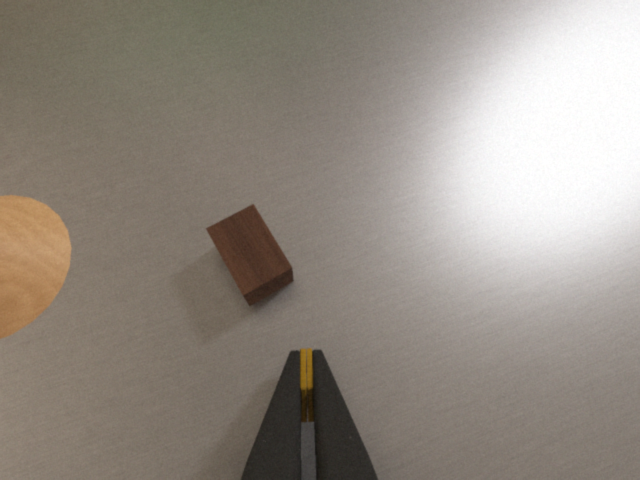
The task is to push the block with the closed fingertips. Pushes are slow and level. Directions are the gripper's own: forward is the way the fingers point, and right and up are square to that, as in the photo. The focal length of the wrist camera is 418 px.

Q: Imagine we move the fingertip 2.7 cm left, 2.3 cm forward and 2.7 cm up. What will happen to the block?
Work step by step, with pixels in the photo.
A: The push goes from (306, 363) to (240, 278).
In the photo, it goes mostly up.
The center of mass is at (251, 255).
The push's line passes left of the center of mass.
Pushing up, left of the center of mass, turns it clockwise.
Answer: It slides, and turns clockwise by about 30° (seen from above).
